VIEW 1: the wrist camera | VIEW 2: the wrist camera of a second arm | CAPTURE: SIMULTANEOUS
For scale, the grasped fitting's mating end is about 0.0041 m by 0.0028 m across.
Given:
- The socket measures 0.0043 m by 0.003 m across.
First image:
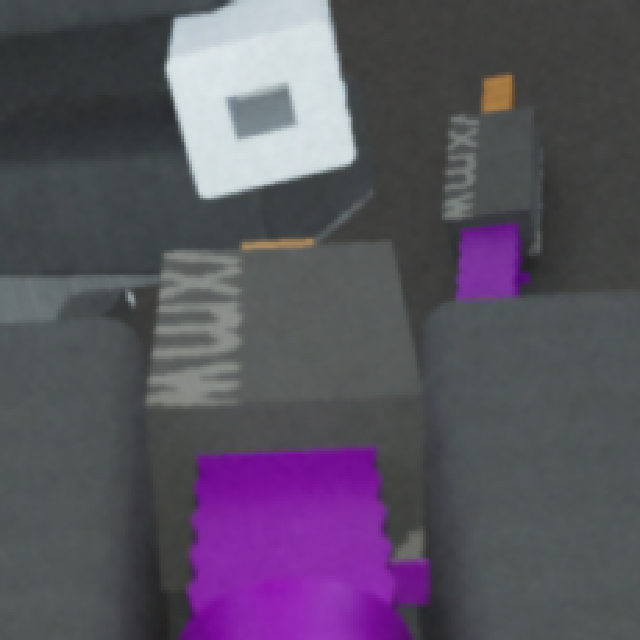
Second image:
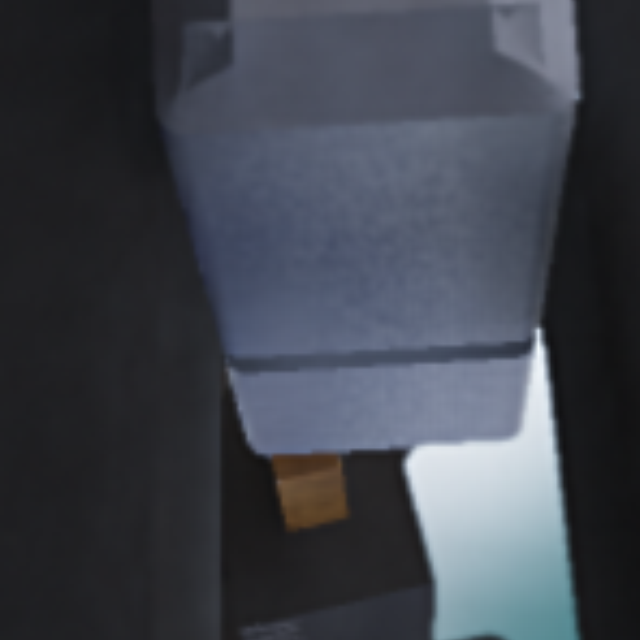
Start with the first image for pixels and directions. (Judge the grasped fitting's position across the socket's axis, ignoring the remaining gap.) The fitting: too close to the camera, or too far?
Too far
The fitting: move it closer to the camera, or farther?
Closer
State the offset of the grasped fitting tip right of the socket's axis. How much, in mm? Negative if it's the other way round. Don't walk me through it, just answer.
0.7
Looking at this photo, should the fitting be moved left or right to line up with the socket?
It should be moved left.
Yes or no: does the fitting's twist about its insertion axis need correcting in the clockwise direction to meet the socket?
No
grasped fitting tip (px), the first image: [278, 263]
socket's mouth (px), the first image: [262, 111]
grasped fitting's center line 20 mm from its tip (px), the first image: [284, 407]
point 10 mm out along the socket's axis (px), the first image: [263, 156]
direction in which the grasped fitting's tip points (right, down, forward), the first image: [0.02, -0.54, 0.84]
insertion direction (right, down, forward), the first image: [0.02, -0.54, 0.84]
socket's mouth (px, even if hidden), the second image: [377, 296]
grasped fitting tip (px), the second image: [297, 429]
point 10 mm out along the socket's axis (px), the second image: [382, 369]
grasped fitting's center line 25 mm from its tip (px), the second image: [320, 543]
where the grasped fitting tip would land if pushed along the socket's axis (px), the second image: [273, 302]
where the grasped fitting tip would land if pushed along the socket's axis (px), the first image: [274, 164]
